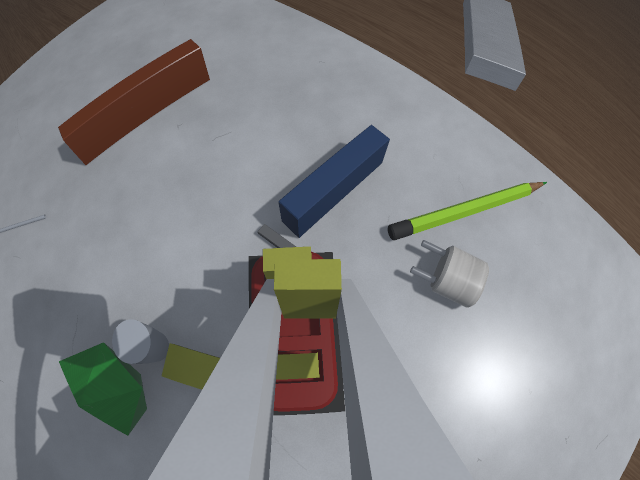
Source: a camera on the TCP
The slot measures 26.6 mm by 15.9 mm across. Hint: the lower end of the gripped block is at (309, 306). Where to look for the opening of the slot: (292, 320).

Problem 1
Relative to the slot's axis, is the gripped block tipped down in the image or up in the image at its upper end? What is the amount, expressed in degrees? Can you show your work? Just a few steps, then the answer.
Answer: Lower end at (309, 306)
30 mm back along its center line: (308, 282)
If it were straight, that would be at (310, 291)
The difference has a component of 9.2 px up in the image
At about 2.96 px/mm, that's 9.2 / 2.96 = 3.1 mm
Its upper end leans asin(3.1 / 30) = 6° that way, so its lower end points down in the image
Final answer: Up, 6 degrees

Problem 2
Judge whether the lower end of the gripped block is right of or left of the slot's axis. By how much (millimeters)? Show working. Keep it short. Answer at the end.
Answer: Lower end at (309, 306), slot at (292, 320)
Gap along the axis ≈ 30.2 mm
Pushed straight in, it lands at (309, 316)
Its miss has a component of 17.1 px right
Scale that way ≈ 2.05 px/mm
Offset = 17.1 / 2.05 = 8.3 mm
Final answer: Right, 8.3 mm

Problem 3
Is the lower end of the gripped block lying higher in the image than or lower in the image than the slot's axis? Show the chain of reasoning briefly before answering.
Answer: Lower end at (309, 306), slot at (292, 320)
Gap along the axis ≈ 30.2 mm
Pushed straight in, it lands at (309, 316)
Its miss has a component of 3.9 px up in the image
Scale that way ≈ 2.01 px/mm
Offset = 3.9 / 2.01 = 1.9 mm
Final answer: Higher

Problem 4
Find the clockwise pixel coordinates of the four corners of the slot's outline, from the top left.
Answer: (264, 306), (318, 303), (320, 335), (266, 337)

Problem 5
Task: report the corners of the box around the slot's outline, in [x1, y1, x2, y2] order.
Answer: [264, 303, 320, 337]

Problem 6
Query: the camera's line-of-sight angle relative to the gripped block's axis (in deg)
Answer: 16 degrees

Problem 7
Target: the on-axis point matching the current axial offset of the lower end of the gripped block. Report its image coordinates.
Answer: (289, 311)
